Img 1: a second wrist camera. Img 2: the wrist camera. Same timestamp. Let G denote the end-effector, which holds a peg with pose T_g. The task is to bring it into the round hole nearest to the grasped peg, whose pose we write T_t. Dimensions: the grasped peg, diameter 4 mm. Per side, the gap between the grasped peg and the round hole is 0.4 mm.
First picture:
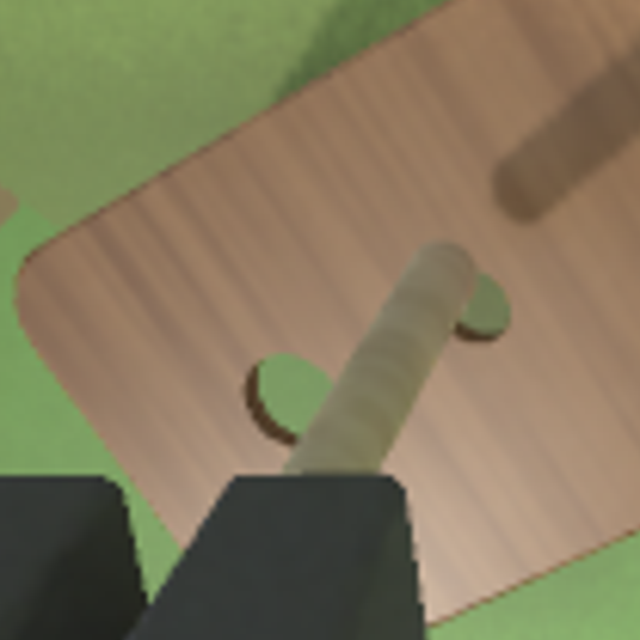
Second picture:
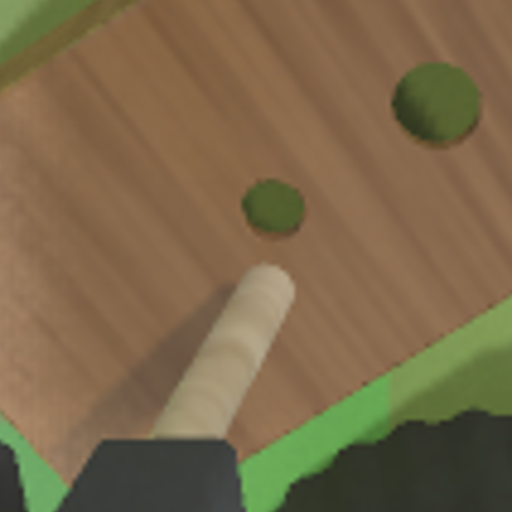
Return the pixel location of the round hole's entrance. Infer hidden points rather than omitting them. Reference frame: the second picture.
(272,211)
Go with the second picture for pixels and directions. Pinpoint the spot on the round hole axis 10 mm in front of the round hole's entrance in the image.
(270,260)
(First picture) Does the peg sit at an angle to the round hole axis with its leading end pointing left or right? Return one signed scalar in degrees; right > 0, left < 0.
-10
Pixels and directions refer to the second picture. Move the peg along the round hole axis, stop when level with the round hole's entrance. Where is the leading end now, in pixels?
(269,263)
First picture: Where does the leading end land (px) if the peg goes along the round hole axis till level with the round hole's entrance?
(477,243)
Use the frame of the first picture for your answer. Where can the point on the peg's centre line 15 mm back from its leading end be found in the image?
(385,375)
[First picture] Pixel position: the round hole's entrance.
(472,307)
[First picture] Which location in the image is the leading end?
(443,272)
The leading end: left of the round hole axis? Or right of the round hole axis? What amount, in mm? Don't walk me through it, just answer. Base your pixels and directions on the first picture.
1 mm right
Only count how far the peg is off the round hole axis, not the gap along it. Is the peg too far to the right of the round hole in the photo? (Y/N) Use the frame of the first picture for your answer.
Y
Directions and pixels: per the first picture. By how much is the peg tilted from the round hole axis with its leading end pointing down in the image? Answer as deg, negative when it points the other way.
-1
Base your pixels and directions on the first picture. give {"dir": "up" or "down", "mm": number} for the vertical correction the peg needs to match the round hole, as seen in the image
{"dir": "down", "mm": 4}
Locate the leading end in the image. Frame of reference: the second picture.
(267,289)
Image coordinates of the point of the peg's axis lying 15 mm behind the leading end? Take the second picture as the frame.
(222,371)
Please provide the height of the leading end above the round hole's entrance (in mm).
5
